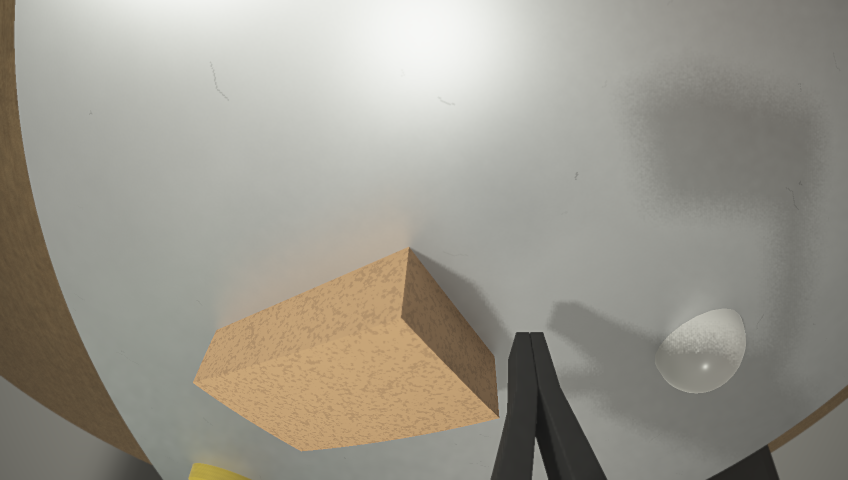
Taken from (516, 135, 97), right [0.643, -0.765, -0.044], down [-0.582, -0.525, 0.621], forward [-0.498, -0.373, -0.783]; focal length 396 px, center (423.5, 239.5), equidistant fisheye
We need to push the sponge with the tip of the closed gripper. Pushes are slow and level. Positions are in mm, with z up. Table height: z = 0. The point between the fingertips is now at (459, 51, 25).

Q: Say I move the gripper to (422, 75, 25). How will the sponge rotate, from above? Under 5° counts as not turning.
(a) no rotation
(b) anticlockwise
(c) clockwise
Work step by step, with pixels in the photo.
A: The push goes from (525, 346) to (388, 366).
In the photo, it goes mostly left.
The center of mass is at (340, 376). Projected to the push's height, it's at (336, 397).
The push's line passes above the center of mass.
Pushing left, above the center of mass, turns it counterclockwise.
Answer: b

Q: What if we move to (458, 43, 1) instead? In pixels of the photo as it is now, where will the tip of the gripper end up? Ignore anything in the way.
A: (528, 302)

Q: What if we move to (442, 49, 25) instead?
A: (486, 371)

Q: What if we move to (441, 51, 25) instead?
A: (482, 371)

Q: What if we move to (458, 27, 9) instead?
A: (557, 337)
